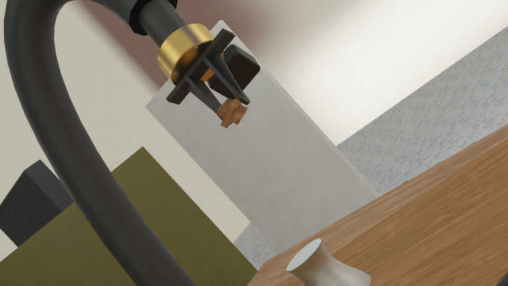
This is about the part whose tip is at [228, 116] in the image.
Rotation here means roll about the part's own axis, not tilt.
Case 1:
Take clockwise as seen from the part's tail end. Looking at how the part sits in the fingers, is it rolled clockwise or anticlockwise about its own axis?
Clockwise
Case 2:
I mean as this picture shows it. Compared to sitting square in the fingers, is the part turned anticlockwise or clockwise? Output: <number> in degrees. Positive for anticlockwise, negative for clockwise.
15
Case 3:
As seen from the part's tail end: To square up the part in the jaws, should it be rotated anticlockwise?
Yes
